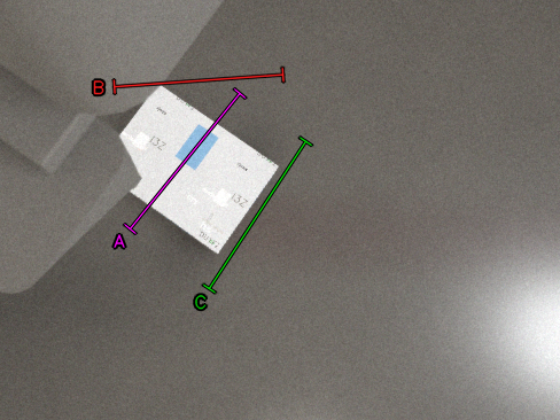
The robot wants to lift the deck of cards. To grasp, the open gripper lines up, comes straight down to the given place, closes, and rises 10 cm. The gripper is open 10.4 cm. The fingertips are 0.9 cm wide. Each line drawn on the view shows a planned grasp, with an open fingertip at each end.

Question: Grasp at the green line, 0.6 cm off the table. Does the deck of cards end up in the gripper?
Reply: No.
